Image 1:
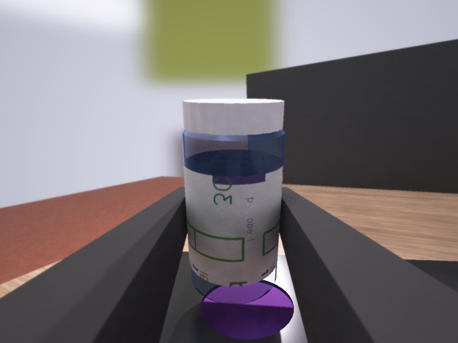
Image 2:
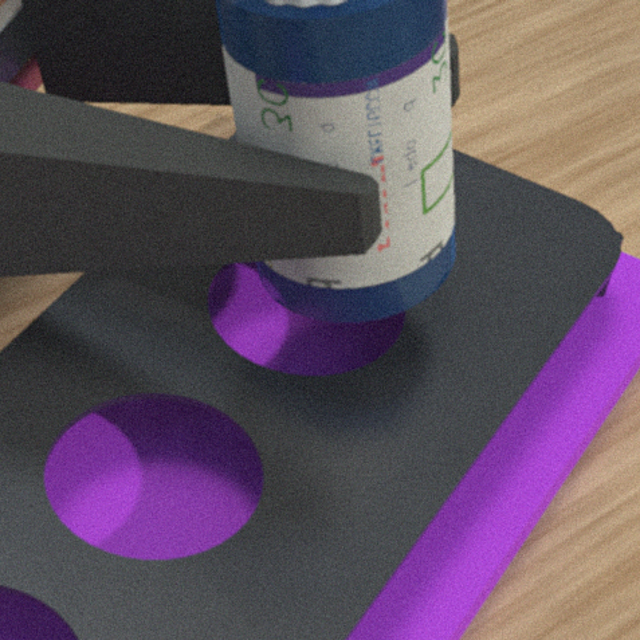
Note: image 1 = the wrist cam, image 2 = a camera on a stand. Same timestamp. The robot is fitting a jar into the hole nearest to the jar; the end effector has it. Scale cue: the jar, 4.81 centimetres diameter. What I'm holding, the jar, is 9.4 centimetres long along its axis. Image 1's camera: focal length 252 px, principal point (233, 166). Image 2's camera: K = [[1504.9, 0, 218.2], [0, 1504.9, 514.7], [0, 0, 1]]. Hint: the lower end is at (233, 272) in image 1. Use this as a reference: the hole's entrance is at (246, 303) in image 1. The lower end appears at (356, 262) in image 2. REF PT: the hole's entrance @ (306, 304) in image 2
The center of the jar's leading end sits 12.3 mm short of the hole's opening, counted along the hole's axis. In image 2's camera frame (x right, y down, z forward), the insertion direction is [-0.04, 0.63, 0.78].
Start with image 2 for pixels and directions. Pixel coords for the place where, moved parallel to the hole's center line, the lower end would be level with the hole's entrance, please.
(350, 300)
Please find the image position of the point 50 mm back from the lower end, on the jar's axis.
(339, 84)
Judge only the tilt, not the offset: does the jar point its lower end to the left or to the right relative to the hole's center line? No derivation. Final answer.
Right
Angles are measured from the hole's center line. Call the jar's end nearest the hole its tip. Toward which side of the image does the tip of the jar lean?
Right
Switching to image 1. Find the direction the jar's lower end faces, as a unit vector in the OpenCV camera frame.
[0.00, 0.96, 0.29]
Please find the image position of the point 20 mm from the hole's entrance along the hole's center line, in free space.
(245, 267)
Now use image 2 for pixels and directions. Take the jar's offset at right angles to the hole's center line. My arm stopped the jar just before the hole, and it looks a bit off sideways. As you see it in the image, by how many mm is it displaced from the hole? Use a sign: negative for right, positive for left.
-10.7 mm
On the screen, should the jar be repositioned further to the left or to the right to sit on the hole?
It should be repositioned further to the left.
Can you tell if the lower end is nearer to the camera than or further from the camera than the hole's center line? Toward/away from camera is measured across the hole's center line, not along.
Further
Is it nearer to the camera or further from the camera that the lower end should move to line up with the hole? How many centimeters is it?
Nearer, 0.37 cm
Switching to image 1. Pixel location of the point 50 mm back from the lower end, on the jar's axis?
(233, 190)
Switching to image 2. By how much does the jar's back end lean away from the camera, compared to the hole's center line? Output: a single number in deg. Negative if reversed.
1
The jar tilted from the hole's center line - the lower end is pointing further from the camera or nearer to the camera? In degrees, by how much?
Nearer, 1°
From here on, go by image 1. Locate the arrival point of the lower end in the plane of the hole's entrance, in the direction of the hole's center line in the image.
(234, 292)
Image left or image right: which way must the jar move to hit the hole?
Image right
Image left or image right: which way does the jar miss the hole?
Image left
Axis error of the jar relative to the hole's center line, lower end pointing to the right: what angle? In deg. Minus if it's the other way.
-2
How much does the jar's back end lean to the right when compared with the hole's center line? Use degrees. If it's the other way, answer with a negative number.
2
